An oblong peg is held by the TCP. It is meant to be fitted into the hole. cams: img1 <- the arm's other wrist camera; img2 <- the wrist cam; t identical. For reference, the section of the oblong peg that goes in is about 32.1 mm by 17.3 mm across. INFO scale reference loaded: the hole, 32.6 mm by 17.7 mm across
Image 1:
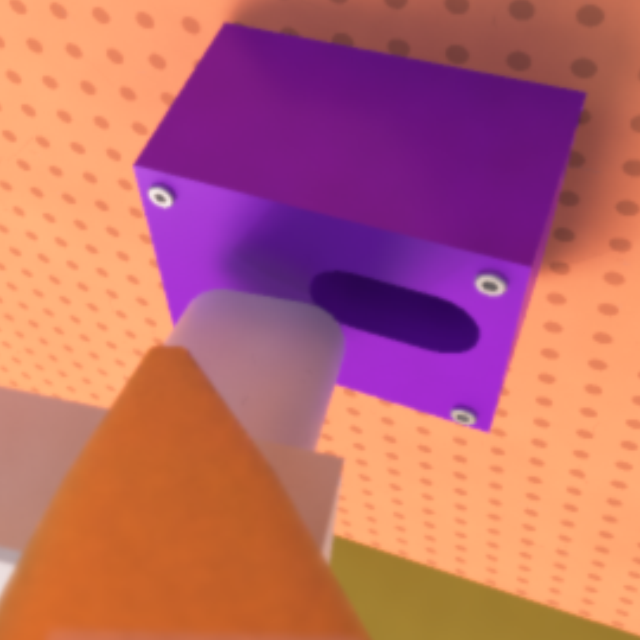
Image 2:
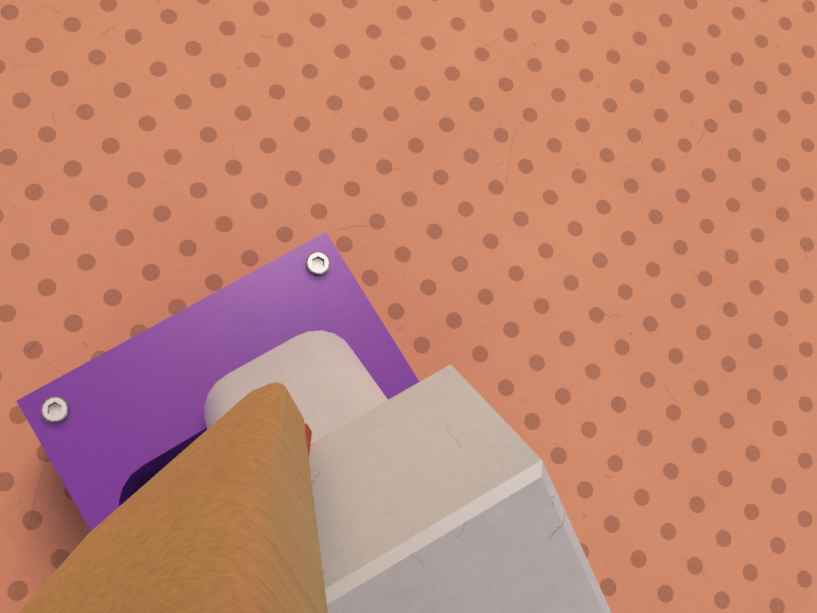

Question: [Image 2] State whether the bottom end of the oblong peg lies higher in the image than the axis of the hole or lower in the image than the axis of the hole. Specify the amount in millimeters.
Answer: 18 mm higher

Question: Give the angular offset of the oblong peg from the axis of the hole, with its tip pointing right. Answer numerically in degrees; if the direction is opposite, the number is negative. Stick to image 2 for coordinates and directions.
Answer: -8

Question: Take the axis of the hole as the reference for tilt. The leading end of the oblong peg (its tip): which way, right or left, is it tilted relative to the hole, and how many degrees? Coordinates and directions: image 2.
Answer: Left, 8°

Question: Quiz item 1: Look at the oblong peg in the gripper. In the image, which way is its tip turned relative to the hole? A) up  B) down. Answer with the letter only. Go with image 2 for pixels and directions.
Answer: A
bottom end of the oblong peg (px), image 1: [262, 336]
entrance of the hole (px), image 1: [391, 312]
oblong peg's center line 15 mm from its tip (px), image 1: [245, 373]
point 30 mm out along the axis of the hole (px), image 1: [336, 449]
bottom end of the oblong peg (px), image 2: [281, 390]
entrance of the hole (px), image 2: [198, 483]
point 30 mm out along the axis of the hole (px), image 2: [195, 474]
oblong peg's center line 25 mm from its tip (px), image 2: [307, 444]
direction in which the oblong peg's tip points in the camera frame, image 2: [-0.30, -0.30, 0.91]
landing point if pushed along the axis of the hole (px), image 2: [278, 396]
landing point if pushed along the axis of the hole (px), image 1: [279, 300]

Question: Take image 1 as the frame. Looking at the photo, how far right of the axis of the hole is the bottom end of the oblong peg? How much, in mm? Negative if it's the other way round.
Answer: -20
